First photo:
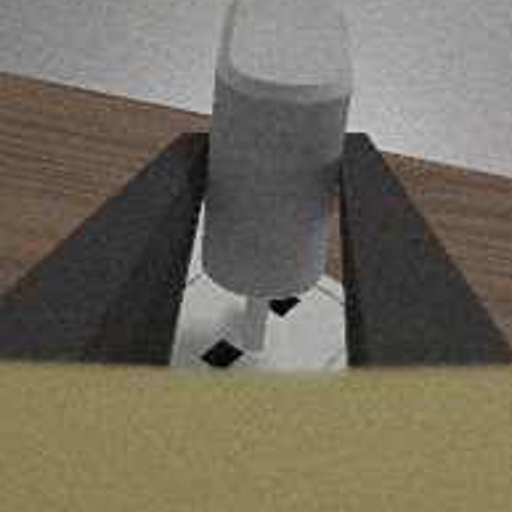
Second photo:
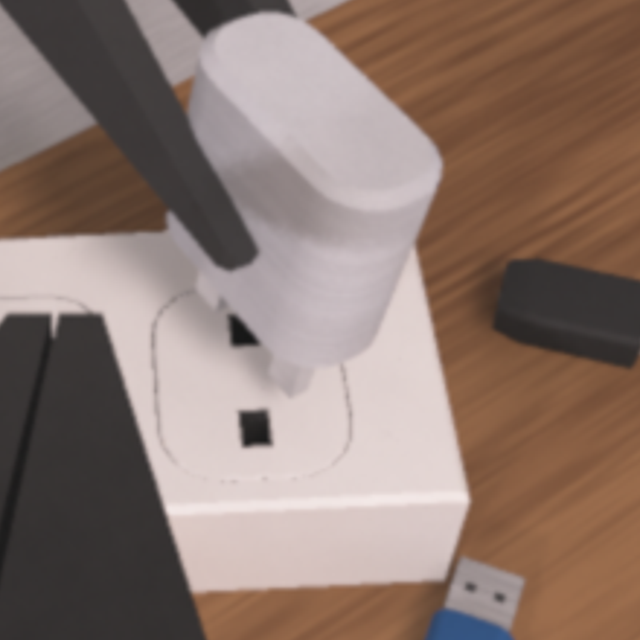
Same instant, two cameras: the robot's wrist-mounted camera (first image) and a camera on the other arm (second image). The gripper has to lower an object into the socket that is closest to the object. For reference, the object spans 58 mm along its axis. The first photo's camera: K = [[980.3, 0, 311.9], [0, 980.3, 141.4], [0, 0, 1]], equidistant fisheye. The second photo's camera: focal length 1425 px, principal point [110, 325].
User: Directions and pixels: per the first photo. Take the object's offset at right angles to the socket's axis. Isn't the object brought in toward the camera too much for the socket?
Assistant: Yes

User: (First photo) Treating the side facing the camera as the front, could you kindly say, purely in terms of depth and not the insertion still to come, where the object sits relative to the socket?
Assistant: In front of it

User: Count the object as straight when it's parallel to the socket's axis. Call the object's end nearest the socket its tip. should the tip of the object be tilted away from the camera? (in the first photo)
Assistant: yes

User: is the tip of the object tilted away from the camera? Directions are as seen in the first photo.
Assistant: no

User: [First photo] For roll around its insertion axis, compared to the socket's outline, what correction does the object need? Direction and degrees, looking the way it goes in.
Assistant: Clockwise 31°

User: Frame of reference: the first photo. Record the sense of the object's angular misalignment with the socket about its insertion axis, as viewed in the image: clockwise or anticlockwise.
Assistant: anticlockwise

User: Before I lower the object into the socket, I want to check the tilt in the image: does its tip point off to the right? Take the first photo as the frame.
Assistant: Yes

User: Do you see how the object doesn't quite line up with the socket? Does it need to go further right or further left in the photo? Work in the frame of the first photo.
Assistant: It needs to go further right.

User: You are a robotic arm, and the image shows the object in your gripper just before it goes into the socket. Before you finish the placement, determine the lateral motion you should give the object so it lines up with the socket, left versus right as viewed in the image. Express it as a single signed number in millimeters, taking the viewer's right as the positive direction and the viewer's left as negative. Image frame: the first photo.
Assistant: +0.9 mm

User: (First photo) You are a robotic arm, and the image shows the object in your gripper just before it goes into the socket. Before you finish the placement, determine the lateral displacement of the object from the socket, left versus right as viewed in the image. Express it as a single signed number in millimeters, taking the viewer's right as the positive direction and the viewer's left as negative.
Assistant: -0.9 mm
